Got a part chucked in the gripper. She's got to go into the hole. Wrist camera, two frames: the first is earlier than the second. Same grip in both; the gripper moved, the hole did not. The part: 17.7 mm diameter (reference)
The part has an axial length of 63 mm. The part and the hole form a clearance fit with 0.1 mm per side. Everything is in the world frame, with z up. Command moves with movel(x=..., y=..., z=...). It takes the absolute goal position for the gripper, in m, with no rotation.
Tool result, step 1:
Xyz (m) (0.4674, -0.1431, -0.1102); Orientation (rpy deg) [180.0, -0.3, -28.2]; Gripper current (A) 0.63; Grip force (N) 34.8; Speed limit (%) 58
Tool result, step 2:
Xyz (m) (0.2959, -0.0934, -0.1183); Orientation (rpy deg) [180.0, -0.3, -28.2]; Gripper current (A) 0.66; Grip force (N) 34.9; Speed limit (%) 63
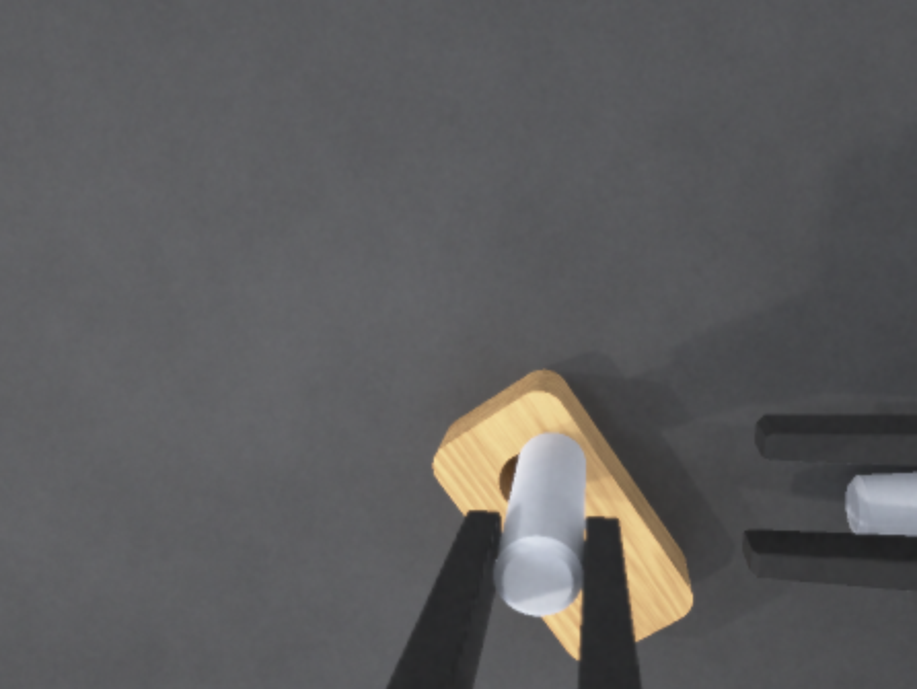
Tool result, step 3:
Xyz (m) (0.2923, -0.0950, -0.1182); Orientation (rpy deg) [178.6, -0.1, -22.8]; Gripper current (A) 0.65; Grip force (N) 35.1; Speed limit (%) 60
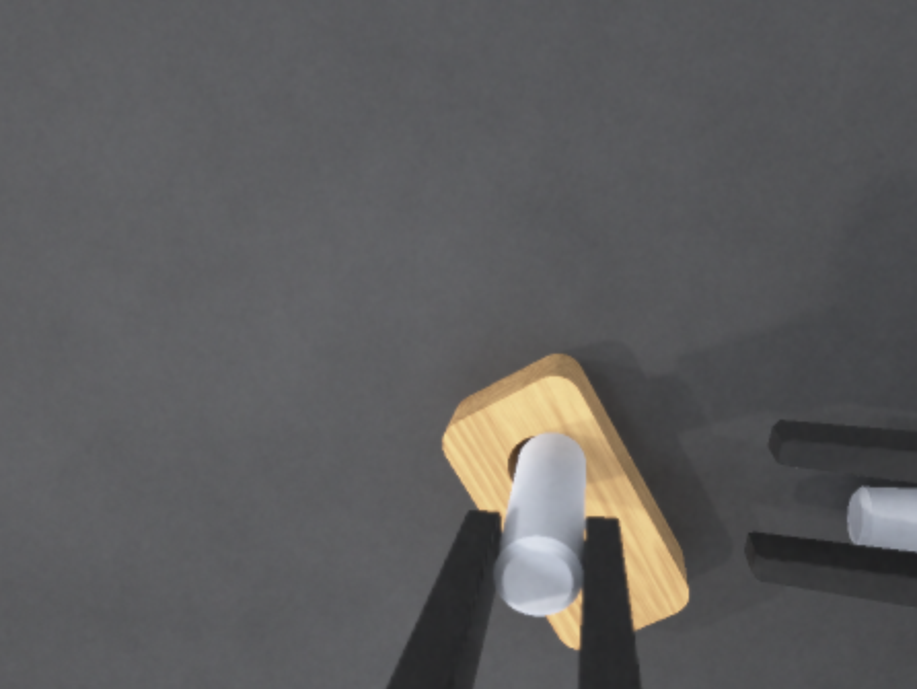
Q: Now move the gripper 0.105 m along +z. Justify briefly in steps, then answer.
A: Now at (0.2923, -0.0950, -0.1182)
Move by (0.0000, 0.0000, 0.1050)
x: 0.2923 + 0.0000 = 0.2923
y: -0.0950 + 0.0000 = -0.0950
z: -0.1182 + 0.1050 = -0.0132
Answer: movel(x=0.2923, y=-0.0950, z=-0.0132)
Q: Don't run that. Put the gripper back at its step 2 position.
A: movel(x=0.2959, y=-0.0934, z=-0.1183)
